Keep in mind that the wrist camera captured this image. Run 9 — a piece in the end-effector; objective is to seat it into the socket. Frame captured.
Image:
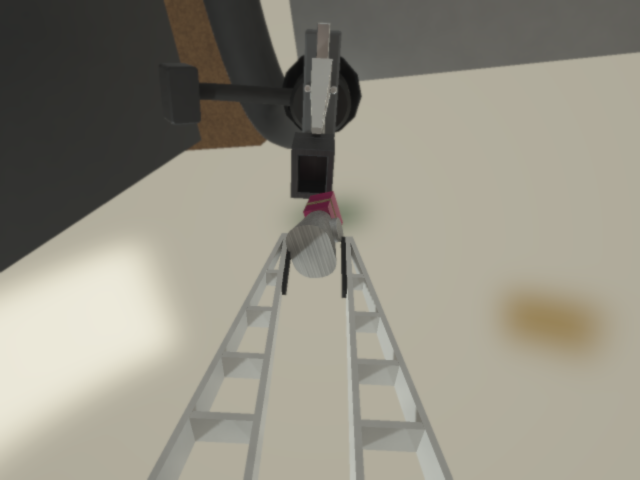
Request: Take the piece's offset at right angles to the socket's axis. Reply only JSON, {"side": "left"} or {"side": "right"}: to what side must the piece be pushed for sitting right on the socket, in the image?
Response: {"side": "left"}

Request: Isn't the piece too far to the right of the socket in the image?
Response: Yes

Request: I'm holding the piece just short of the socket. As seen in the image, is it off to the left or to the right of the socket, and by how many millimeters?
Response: To the right, 8.0 mm

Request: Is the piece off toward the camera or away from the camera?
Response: away from the camera

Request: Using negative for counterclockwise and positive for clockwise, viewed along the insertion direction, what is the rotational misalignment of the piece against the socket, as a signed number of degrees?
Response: -19°

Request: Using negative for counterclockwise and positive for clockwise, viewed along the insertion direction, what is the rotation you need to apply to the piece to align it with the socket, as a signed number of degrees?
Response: +19°

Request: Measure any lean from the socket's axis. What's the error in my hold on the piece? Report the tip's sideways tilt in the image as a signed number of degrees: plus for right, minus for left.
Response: 9°

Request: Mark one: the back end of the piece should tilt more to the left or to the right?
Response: right

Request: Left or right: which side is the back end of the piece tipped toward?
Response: Left

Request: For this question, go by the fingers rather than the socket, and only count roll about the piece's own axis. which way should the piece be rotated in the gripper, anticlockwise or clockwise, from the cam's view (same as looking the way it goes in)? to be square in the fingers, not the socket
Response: clockwise

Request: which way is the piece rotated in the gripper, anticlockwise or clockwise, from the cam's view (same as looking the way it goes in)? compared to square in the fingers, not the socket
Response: anticlockwise
